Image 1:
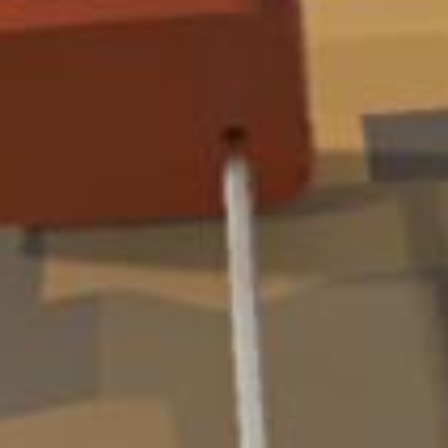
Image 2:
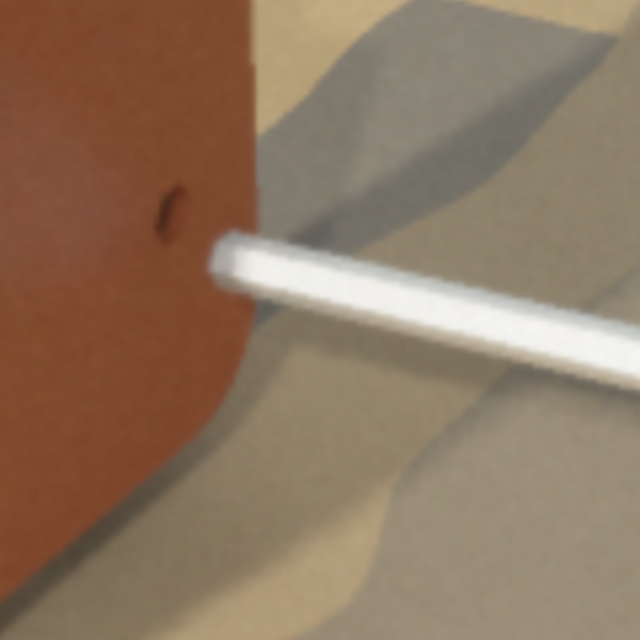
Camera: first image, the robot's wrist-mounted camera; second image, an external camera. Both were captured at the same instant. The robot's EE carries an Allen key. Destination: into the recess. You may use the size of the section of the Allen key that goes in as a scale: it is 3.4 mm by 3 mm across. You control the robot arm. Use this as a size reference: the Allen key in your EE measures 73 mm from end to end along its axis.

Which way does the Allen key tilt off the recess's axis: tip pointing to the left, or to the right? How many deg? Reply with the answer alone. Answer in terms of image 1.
left, 3 deg

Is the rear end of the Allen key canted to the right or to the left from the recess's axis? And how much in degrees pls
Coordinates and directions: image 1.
right, 3 deg

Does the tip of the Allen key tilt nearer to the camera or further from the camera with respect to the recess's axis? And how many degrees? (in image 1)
0 deg

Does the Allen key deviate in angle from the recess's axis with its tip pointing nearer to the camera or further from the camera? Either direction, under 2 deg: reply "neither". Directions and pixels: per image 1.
neither

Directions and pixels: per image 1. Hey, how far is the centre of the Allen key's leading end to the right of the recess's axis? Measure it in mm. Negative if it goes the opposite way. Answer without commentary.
0.5

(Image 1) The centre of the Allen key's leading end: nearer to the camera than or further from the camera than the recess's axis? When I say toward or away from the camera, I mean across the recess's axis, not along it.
further

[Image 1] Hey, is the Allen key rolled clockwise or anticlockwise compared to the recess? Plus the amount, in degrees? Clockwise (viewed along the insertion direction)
Hard to tell from this view: somewhere between 27 deg clockwise and 9 deg anticlockwise. I'd look again from closer, or from another side.

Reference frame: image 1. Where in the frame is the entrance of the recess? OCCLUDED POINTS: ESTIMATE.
(234, 136)

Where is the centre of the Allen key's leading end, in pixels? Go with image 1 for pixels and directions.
(238, 165)

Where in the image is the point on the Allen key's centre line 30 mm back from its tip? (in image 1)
(250, 359)

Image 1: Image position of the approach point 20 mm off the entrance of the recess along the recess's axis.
(232, 259)

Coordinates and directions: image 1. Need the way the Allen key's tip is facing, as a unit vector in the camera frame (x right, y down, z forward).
[-0.10, -0.77, 0.63]

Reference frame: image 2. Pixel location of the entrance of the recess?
(173, 215)

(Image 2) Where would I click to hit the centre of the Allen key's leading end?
(221, 258)

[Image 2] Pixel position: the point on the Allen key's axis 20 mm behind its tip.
(534, 333)

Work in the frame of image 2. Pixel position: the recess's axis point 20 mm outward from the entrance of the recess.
(473, 297)

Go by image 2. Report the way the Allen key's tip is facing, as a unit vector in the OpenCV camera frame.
[-0.78, -0.20, 0.60]

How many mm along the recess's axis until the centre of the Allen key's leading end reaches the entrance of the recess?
3.1 mm

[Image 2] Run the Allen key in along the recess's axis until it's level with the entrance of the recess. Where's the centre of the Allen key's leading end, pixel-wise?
(176, 245)

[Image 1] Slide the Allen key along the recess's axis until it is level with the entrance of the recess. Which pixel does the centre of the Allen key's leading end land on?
(238, 147)

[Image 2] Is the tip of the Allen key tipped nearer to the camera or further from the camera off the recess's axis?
nearer

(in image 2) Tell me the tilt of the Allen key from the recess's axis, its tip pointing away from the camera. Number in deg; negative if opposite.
-3
